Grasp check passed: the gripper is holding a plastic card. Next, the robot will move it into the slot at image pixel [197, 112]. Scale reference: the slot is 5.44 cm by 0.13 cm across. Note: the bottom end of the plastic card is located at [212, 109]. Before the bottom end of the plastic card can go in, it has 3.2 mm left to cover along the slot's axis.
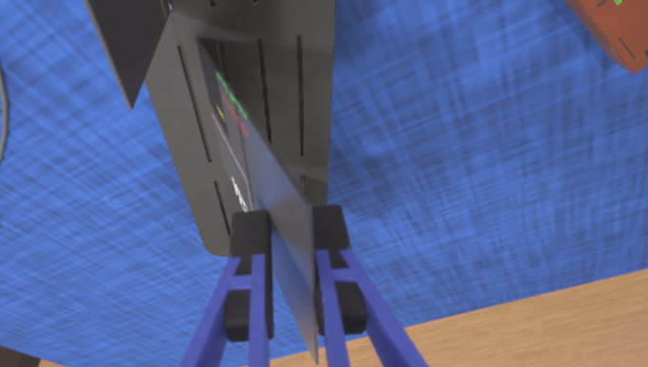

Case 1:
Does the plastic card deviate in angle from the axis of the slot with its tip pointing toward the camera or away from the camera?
away
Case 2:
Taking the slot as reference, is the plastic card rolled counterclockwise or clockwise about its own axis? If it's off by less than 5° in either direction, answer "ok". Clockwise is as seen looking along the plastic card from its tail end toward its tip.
ok
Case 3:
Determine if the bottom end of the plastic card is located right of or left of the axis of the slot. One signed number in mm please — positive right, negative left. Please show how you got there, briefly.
Tip at [212, 109], slot at [197, 112]
Gap along the axis ≈ 3.2 mm
Pushed straight in, it lands at [212, 104]
Its miss has a component of 14.1 px right
Scale that way ≈ 2.69 px/mm
Offset = 14.1 / 2.69 = 5.2 mm
=> 5.2
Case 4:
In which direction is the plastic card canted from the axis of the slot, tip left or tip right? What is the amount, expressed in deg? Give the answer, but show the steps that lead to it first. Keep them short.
Tip at [212, 109]
50 mm back along its center line: [255, 191]
If it were straight, that would be at [197, 218]
The difference has a component of 51.9 px right
At about 3.68 px/mm, that's 51.9 / 3.68 = 14.1 mm
Its tail end leans asin(14.1 / 50) = 16° that way, so its tip points left
=> 16° left
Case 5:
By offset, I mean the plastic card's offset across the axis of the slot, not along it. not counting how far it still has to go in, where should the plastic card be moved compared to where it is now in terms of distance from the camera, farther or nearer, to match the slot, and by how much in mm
farther, 4.9 mm
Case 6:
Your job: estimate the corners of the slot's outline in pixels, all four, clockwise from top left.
[178, 49], [182, 48], [211, 160], [208, 161]
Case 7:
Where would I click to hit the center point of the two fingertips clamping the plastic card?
[287, 218]
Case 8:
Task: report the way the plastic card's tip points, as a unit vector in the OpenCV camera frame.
[-0.36, -0.55, 0.76]
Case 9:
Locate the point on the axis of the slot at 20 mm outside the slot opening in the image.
[190, 147]
